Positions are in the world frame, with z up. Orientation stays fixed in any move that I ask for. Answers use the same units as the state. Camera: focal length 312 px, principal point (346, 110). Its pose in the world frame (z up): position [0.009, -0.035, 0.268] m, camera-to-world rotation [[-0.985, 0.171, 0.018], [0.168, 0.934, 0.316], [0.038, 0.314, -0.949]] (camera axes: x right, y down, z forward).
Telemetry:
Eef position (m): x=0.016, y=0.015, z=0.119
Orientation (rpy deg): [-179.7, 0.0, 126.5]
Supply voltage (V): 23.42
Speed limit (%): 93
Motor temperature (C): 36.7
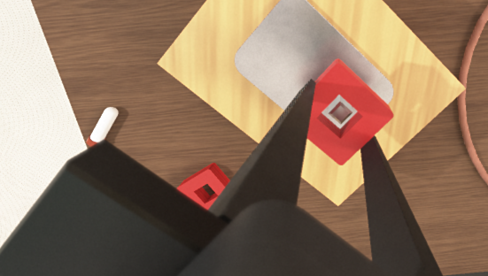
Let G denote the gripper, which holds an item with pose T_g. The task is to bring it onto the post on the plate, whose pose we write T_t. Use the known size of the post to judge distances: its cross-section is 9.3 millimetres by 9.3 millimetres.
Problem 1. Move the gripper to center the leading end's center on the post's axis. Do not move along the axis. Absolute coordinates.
x=0.016, y=0.018, z=0.119

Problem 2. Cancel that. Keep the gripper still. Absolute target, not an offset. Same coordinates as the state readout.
x=0.016, y=0.015, z=0.119
